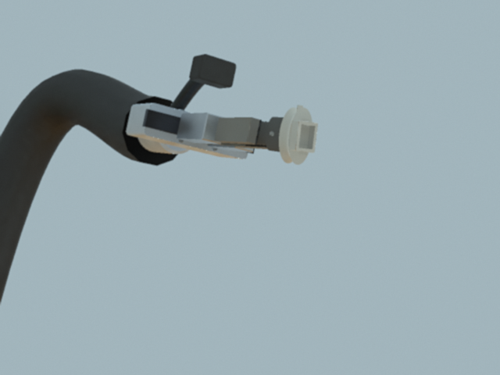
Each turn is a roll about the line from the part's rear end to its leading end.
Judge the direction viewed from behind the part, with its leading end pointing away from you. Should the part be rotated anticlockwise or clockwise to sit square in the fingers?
anticlockwise
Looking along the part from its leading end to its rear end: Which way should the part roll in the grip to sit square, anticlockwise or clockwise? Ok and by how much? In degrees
clockwise, 7°
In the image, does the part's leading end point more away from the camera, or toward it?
toward
